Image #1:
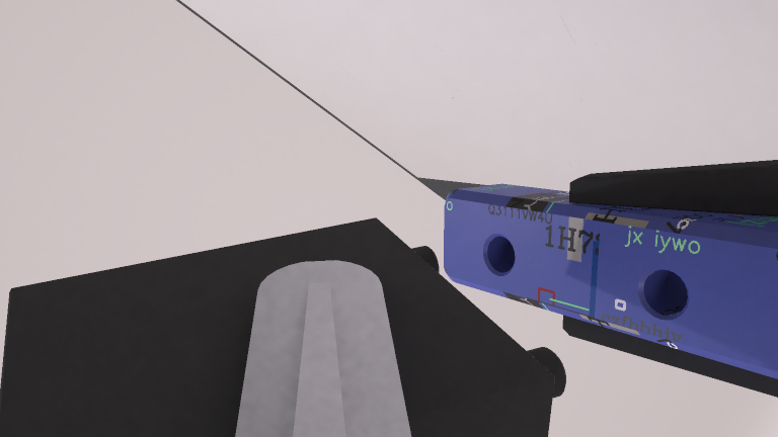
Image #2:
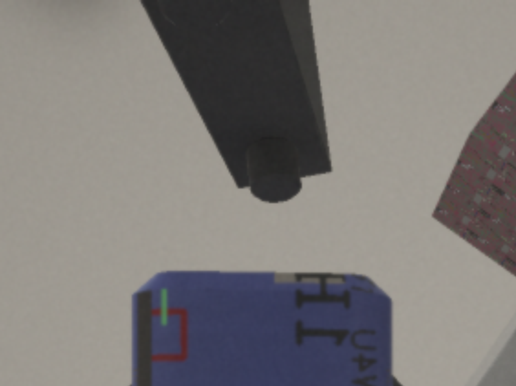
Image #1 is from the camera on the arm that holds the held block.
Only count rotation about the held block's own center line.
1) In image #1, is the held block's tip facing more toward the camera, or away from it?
Away
